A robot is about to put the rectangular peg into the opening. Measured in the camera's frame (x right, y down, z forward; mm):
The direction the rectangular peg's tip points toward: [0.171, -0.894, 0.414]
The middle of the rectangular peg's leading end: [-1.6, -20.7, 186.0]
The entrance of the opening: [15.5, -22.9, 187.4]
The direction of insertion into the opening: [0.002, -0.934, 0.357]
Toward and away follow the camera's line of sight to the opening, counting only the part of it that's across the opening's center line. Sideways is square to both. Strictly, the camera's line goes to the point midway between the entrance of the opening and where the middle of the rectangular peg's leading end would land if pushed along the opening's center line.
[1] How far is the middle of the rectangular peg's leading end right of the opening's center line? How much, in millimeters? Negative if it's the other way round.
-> -17.1
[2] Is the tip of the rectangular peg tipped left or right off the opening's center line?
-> Right
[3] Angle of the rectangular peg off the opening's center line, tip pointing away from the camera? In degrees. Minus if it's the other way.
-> 4
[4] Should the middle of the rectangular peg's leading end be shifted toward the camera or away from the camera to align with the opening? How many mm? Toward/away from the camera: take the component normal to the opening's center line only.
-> Away, 1.2 mm
